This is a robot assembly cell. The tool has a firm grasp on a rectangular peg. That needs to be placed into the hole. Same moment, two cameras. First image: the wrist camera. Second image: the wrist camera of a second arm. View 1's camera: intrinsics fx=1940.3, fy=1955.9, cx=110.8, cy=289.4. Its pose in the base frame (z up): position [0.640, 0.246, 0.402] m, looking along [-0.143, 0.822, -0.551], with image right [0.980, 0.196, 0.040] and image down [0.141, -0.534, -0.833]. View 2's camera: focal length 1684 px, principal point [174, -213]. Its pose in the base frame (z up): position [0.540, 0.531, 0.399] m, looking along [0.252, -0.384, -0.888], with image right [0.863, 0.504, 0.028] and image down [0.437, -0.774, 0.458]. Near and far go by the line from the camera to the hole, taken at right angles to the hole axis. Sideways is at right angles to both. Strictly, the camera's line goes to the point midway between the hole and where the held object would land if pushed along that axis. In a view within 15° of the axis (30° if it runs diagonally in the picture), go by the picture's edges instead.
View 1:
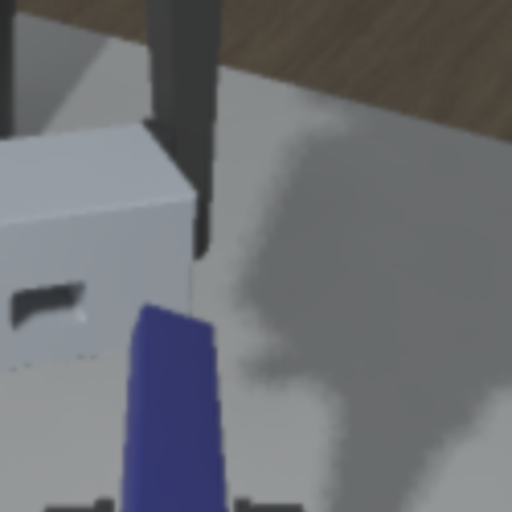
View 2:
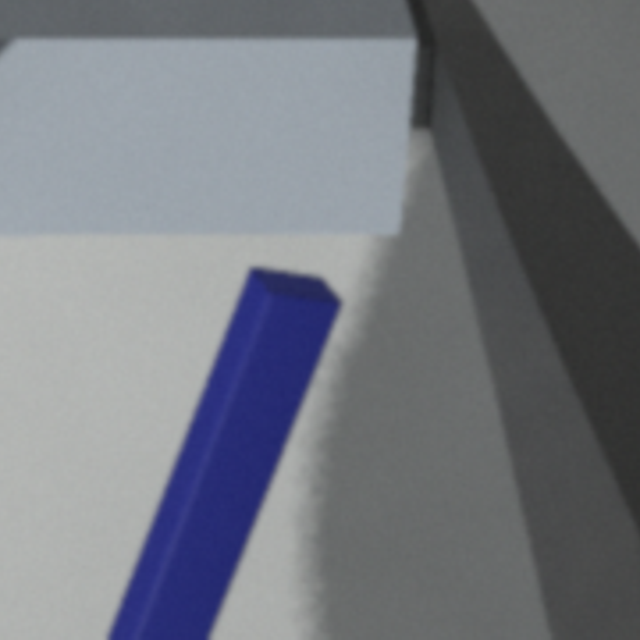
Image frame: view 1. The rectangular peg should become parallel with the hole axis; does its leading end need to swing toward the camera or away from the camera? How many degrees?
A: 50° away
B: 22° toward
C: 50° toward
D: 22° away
B
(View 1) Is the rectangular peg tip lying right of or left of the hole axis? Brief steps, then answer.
Leading end at [172, 333], hole at [49, 307]
Gap along the axis ≈ 13.9 mm
Pushed straight in, it lands at [135, 276]
Its miss has a component of 89.2 px right
Scale that way ≈ 8.1 px/mm
Offset = 89.2 / 8.1 = 11.0 mm
=> right
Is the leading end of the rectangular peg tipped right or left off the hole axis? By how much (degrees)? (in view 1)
right, 10°
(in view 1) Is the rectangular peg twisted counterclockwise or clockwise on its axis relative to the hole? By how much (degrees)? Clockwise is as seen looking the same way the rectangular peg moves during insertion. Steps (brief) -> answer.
Across its leading end, its midline runs from [135, 321] to [208, 344]
Matched to the hole, that would run from [134, 333] to [210, 332]
So it's rolled about 19° clockwise
=> clockwise, 19°
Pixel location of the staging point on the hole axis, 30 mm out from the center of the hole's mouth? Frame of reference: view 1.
[125, 441]
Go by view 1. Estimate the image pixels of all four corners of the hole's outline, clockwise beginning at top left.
[11, 291], [87, 280], [86, 322], [11, 333]
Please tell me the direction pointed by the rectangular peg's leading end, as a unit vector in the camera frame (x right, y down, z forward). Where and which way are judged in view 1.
[0.03, -0.28, 0.96]
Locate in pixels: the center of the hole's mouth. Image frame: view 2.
[188, 154]
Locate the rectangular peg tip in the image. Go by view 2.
[297, 283]
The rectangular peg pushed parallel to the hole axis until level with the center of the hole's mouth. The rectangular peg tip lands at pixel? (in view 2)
[303, 169]
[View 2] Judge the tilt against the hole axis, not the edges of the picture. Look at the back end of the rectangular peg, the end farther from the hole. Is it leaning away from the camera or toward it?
Toward it
